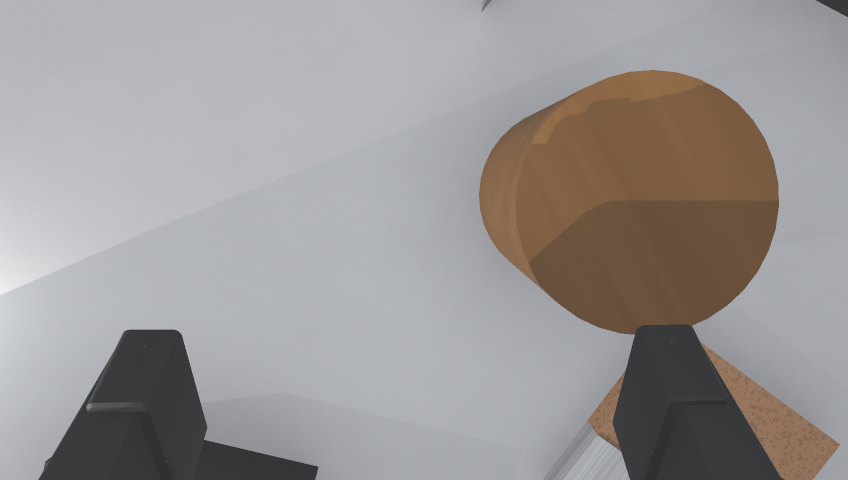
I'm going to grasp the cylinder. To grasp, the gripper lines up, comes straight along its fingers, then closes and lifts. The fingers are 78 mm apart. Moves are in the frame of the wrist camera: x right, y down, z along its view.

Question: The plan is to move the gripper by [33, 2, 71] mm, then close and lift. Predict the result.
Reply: A finger catches its edge, and pushes it aside.

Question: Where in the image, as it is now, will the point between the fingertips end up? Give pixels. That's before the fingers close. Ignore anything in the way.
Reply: [528, 335]

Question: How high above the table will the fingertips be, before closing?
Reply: 38 mm

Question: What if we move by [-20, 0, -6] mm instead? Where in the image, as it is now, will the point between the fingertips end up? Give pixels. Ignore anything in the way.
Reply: [295, 387]

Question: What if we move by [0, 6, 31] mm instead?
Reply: [413, 377]

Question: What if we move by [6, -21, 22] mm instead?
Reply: [442, 259]

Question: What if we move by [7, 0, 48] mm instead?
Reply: [440, 340]

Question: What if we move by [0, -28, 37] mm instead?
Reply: [413, 230]

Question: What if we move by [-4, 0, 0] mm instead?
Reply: [388, 379]

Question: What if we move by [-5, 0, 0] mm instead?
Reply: [383, 379]

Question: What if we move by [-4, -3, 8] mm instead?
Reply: [392, 356]
